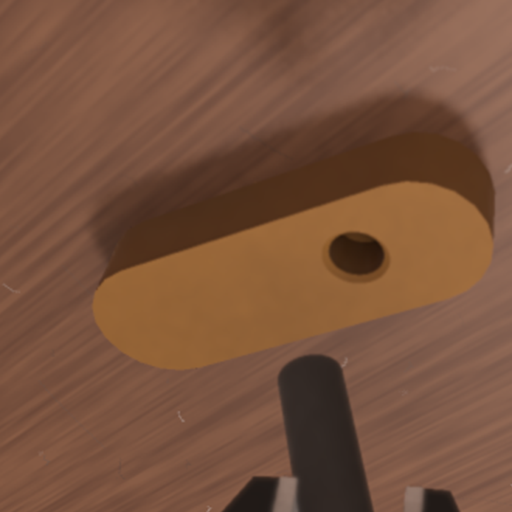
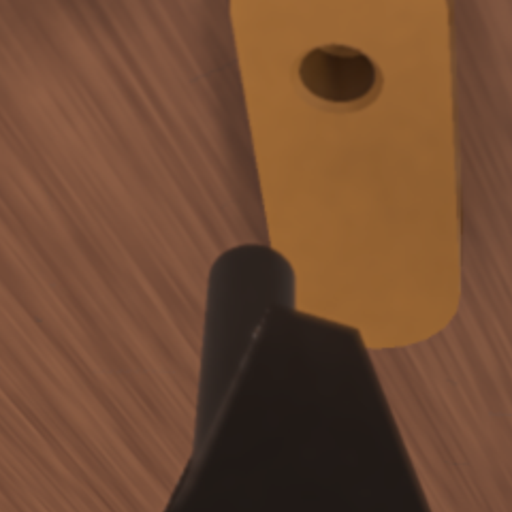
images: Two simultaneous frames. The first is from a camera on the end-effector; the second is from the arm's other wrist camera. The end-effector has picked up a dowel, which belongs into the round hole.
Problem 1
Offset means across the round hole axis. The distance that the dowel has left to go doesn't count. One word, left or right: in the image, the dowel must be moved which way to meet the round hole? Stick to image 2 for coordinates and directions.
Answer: right
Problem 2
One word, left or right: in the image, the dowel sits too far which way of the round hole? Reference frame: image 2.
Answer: left
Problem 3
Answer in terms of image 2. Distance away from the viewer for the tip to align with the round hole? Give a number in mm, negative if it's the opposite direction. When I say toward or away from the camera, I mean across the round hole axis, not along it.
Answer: -0.9
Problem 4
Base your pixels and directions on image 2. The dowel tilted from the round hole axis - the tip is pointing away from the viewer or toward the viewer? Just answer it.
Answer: Away
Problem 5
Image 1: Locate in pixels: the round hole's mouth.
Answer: (355, 257)
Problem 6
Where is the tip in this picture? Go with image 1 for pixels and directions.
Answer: (310, 377)
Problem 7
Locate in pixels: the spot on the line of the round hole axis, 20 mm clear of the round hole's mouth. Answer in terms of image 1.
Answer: (337, 354)
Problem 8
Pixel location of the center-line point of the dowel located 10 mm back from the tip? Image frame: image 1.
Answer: (322, 440)
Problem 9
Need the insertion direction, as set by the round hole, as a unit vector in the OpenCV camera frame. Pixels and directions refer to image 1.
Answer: [0.10, -0.67, 0.73]
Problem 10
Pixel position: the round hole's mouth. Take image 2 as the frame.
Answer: (336, 79)
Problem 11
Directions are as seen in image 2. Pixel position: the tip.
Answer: (251, 281)
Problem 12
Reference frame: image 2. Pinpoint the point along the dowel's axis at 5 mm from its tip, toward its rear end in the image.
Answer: (250, 312)
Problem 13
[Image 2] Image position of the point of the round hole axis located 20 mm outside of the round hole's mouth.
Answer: (318, 214)
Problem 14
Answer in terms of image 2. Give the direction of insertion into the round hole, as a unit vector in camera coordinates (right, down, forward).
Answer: [0.10, -0.67, 0.73]
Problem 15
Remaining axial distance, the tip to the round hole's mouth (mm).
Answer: 28.9 mm
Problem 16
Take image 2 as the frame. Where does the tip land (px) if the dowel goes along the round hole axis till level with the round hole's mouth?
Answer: (287, 77)
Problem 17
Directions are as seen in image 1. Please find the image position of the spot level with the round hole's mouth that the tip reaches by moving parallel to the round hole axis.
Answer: (341, 230)
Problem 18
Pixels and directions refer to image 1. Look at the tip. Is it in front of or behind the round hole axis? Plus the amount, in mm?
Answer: 4.5 mm in front
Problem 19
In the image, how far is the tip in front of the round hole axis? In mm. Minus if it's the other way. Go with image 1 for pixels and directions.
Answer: 4.5
